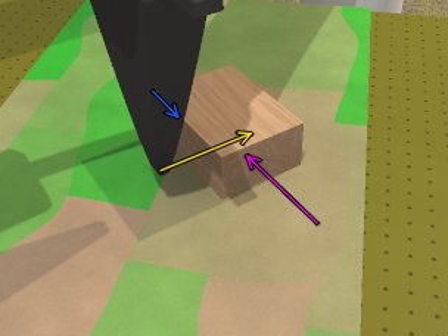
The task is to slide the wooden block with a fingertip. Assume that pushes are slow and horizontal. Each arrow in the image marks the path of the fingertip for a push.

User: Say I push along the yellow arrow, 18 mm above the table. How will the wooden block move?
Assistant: It slides, and turns counterclockwise by about 30° (seen from above).
